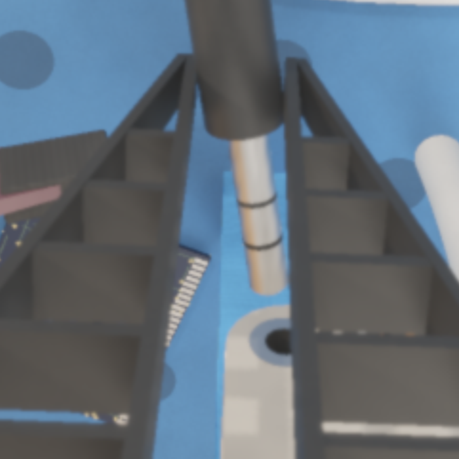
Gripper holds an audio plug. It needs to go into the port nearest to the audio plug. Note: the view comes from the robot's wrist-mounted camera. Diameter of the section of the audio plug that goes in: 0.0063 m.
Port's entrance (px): (285, 341)
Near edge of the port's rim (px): (284, 355)
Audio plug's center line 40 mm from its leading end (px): (236, 60)
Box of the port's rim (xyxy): [264, 328, 305, 355]
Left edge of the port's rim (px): (264, 340)
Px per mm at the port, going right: 6.2
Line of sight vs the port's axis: 51.2°
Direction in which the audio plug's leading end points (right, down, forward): [0.12, 0.94, 0.32]
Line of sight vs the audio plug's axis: 54.0°
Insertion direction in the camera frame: [-0.05, 0.94, 0.32]
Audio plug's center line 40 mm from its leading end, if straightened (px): (282, 58)
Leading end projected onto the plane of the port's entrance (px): (266, 341)
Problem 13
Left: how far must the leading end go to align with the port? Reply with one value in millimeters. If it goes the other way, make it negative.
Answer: -3
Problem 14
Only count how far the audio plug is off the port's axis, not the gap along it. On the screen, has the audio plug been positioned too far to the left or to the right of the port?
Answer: It has been positioned too far to the left.
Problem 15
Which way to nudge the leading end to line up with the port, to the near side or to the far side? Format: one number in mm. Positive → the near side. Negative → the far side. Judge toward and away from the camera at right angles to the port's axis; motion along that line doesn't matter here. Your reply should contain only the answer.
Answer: 0
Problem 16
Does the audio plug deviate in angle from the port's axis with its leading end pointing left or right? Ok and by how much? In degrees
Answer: Right, 9.8°
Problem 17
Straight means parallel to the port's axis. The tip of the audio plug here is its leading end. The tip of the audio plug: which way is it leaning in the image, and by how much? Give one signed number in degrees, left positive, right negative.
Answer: -9.8°
